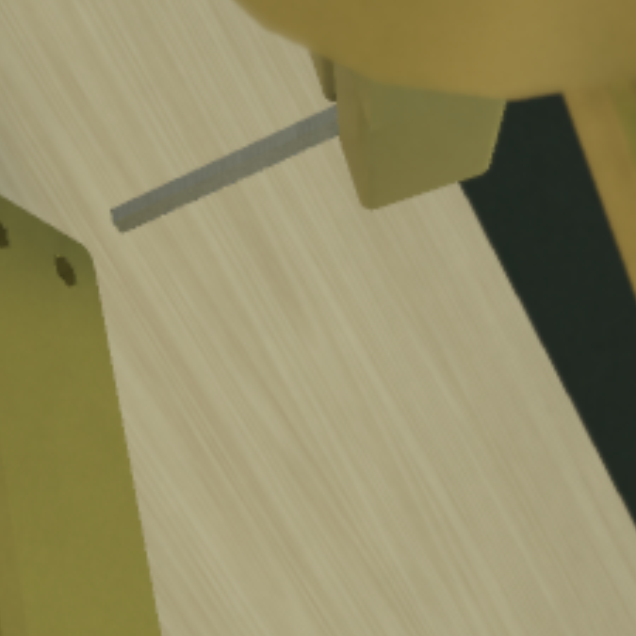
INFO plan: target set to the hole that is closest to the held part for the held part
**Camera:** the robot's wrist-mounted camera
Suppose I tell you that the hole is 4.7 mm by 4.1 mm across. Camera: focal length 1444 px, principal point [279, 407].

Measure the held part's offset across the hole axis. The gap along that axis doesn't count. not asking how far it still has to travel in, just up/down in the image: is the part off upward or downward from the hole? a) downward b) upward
b
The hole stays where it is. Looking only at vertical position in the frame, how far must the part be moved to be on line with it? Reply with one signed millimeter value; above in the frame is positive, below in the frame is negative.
-2.6 mm
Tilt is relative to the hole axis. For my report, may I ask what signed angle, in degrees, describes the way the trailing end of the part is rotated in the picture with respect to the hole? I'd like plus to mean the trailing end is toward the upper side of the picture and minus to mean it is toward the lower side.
-2°
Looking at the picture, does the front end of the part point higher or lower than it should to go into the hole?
higher
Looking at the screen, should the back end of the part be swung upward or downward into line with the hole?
upward
